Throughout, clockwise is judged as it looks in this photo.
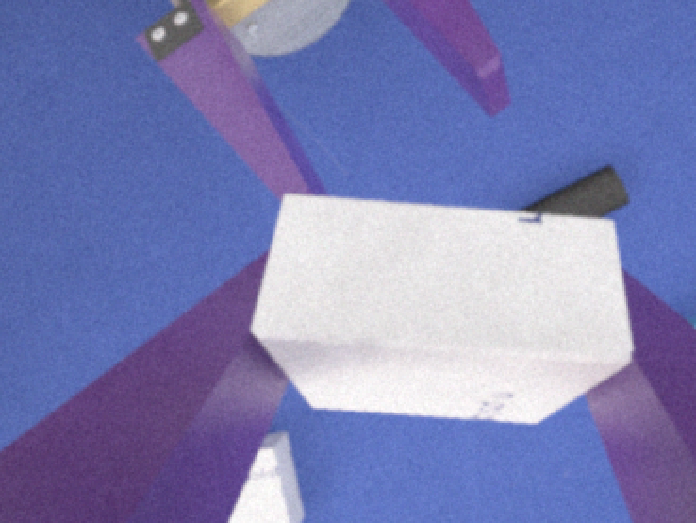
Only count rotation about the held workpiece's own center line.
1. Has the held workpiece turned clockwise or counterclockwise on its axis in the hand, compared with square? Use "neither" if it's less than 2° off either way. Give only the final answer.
Clockwise
